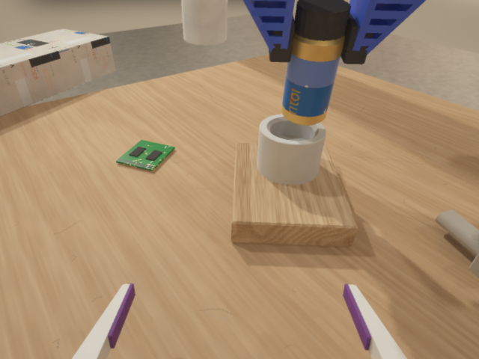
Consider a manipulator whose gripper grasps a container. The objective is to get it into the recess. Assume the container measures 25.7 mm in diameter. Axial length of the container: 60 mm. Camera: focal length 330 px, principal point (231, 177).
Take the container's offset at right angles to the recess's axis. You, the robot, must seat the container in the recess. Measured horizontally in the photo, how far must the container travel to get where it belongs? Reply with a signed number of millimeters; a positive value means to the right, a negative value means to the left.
-4.9 mm
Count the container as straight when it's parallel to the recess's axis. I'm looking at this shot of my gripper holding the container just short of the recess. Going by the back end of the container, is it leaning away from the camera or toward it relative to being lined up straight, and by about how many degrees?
Toward the camera, 8.0°
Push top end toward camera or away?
away
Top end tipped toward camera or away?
toward
